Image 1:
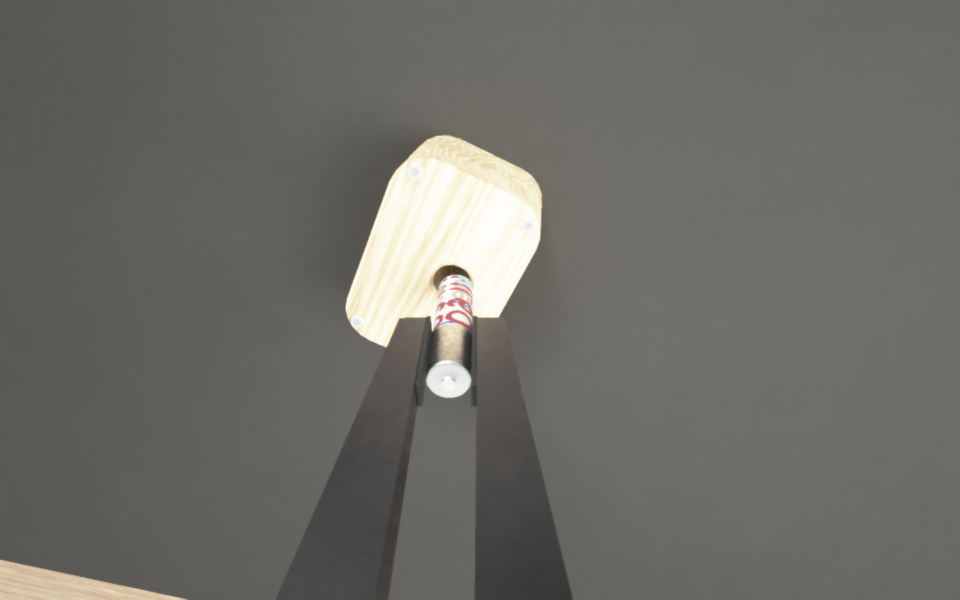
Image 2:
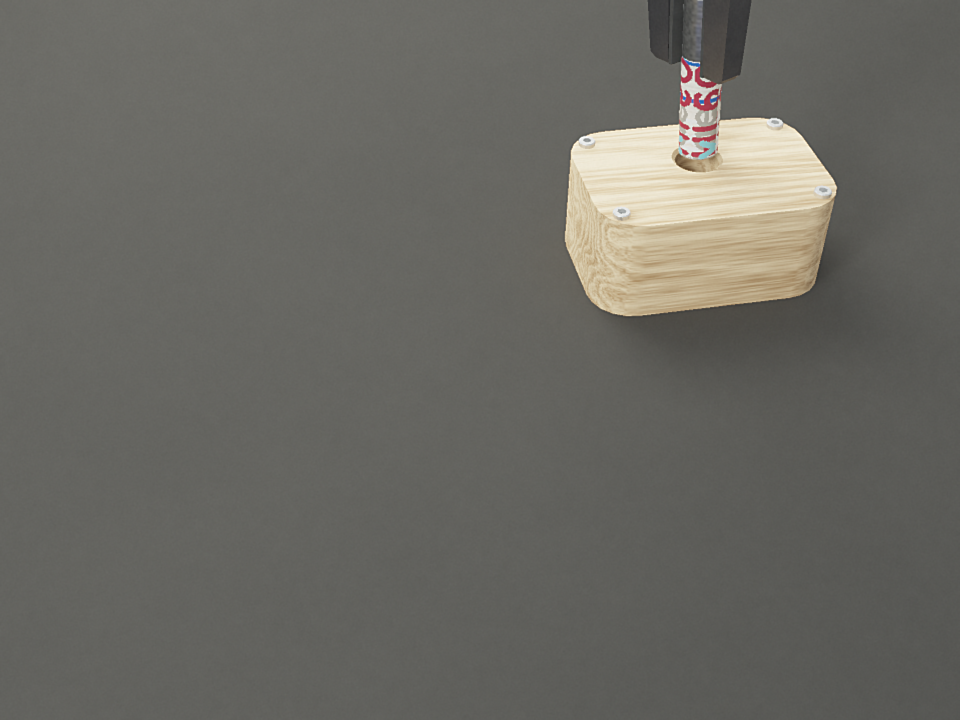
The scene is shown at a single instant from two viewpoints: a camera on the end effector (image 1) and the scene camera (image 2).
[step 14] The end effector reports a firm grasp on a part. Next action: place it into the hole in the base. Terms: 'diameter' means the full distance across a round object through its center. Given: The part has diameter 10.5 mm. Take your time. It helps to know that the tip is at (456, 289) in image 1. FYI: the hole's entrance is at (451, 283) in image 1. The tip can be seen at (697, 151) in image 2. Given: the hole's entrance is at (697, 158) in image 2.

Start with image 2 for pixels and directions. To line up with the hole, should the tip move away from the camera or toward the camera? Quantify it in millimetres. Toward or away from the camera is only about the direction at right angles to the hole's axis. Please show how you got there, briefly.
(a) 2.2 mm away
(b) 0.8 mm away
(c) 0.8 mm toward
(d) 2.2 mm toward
Image 2: tip at (697, 151), hole at (697, 158)
Image 1: tip at (456, 289), hole at (451, 283)
Let g be the gap along the axis, d the offset away from image 2's camera, and s the offset to the right in image 2
s ≈ -0.1 mm
In image 2 it looks 1.8 mm out along the axis: 0.85 g + 0.53 d = 1.8
In image 1 it looks 2.0 mm across the axis (right is positive): 0.88 d - 0.47 s = 2.0
Solving: g = 0.7 mm, d = 2.2 mm
=> d
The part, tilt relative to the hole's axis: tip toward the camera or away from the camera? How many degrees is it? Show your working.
Tip at (697, 151)
20 mm back along its center line: (701, 81)
If it were straight, that would be at (707, 85)
The difference has a component of 3.1 px away from the camera
At about 1.9 px/mm, that's 3.1 / 1.9 = 1.6 mm
Its rear end leans asin(1.6 / 20) = 5° that way, so its tip points toward the camera
=> Toward, 5°
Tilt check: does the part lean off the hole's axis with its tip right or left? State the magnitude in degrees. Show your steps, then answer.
Tip at (697, 151)
20 mm back along its center line: (701, 81)
If it were straight, that would be at (707, 85)
The difference has a component of 6.8 px left
At about 3.9 px/mm, that's 6.8 / 3.9 = 1.7 mm
Its rear end leans asin(1.7 / 20) = 5° that way, so its tip points right
=> Right, 5°
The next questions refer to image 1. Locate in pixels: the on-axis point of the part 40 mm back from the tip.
(449, 370)
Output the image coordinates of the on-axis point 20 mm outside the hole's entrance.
(439, 317)
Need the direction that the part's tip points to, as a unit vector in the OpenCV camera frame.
[0.00, -0.49, 0.87]
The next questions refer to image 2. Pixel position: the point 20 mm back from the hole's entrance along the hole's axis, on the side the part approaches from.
(706, 92)
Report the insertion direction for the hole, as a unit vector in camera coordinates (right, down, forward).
[-0.01, 0.75, 0.66]
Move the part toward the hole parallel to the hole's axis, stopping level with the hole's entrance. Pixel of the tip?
(697, 154)
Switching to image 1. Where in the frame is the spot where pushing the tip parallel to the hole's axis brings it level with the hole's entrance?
(456, 288)
